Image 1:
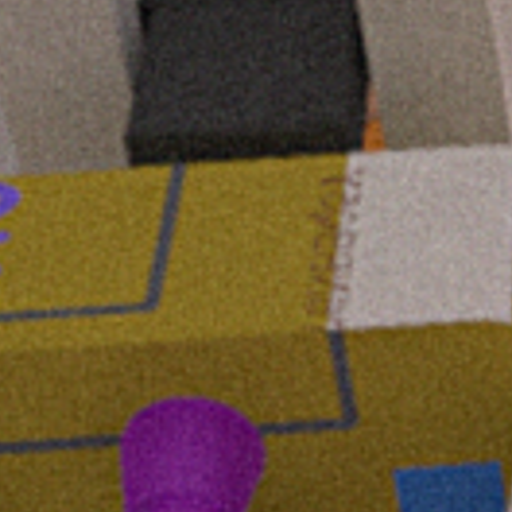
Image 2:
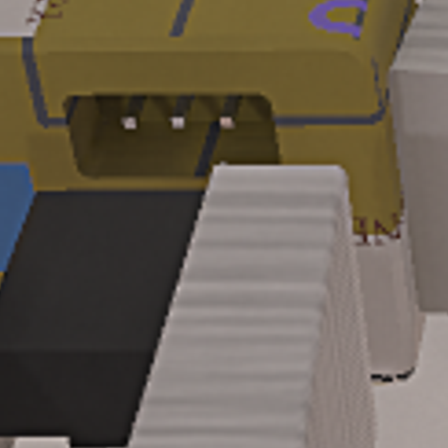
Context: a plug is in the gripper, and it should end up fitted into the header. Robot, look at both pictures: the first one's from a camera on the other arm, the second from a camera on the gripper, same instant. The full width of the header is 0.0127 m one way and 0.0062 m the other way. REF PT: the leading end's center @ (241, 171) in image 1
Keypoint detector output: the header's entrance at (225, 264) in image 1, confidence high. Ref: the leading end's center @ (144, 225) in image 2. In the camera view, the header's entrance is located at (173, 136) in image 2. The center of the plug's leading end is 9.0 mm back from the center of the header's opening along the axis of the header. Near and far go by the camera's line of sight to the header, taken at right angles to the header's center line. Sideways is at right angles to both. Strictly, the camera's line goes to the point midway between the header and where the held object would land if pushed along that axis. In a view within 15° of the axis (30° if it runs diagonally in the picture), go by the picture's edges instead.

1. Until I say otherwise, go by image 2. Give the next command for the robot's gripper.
It's lined up and straight, so push it straight in.
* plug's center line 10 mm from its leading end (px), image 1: (257, 75)
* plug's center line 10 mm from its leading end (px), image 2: (108, 329)
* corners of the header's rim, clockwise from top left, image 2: (60, 94), (269, 93), (283, 177), (79, 179)
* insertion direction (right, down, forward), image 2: [0.03, -0.63, 0.77]
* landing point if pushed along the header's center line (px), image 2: (173, 137)
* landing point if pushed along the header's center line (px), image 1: (225, 265)
